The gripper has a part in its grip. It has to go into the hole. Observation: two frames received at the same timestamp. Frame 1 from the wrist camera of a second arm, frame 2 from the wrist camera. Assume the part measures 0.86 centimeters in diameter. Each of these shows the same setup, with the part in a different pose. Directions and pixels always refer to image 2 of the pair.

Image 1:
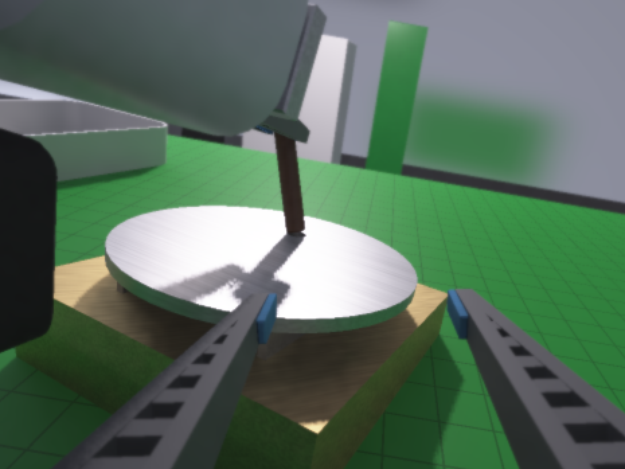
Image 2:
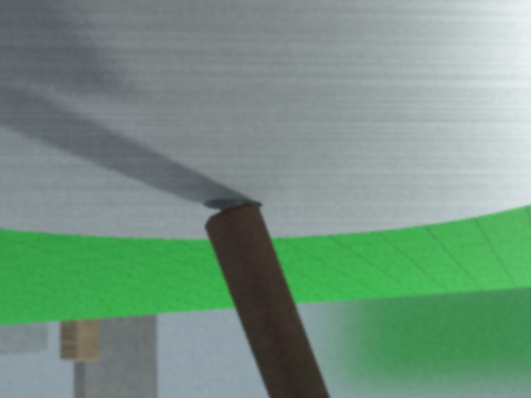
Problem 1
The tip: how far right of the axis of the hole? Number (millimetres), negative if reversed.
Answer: -0.5

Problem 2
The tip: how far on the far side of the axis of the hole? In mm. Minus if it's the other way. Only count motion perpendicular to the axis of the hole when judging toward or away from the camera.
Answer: -1.3

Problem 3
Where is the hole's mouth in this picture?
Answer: (232, 204)

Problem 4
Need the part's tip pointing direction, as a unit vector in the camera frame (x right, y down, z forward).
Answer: [-0.35, -0.94, -0.07]

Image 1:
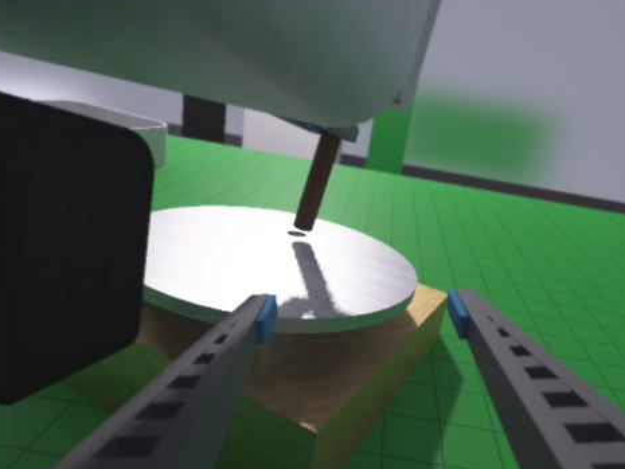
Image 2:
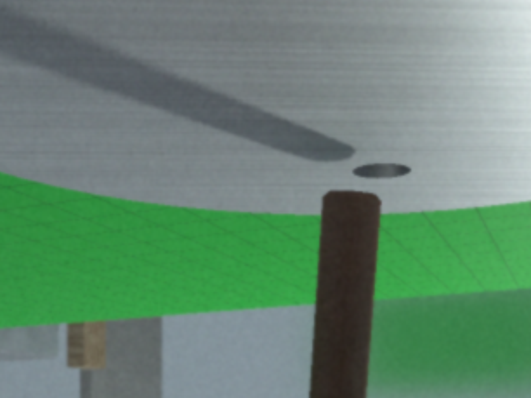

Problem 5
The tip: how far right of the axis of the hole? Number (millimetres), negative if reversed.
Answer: -4.3

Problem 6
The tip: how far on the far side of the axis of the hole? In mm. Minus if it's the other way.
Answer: -4.7

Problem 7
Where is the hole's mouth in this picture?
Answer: (381, 171)

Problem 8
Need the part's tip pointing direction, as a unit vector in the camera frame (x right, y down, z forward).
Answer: [0.07, -0.99, -0.12]
